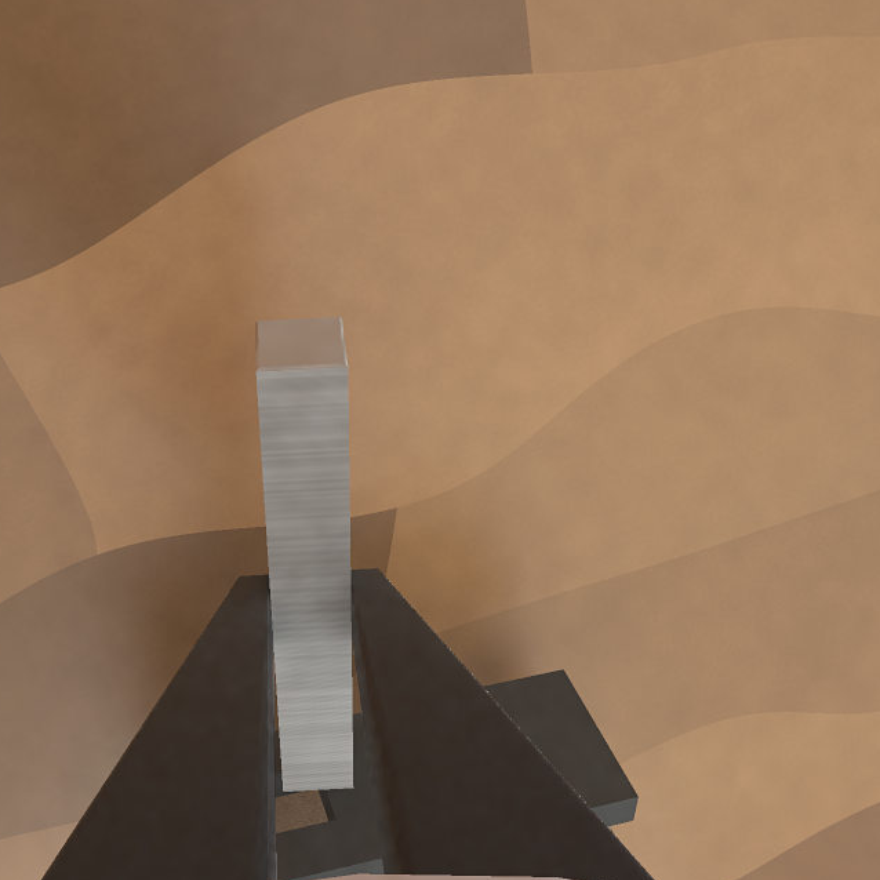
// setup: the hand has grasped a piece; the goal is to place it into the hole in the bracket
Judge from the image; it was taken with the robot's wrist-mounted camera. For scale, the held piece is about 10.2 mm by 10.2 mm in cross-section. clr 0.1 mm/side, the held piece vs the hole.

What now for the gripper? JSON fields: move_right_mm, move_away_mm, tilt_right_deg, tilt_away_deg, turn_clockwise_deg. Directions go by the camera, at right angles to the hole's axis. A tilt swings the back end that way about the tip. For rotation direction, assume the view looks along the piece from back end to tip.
{"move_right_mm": -3.5, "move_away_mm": -0.7, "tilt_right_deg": 1, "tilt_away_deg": 2, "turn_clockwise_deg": -12}
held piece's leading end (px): [316, 762]
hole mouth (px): [293, 799]
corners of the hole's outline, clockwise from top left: [252, 779], [317, 764], [336, 819], [267, 835]
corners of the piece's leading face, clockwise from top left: [281, 736], [348, 732], [353, 789], [283, 793]
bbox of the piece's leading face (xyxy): [281, 732, 353, 793]
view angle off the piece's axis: 38 degrees
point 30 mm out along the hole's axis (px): [290, 657]
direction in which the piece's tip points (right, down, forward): [0.03, 0.81, 0.58]
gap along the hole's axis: 7.4 mm
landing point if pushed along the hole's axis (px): [316, 794]
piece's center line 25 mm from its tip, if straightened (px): [315, 641]
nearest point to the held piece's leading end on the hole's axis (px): [292, 766]
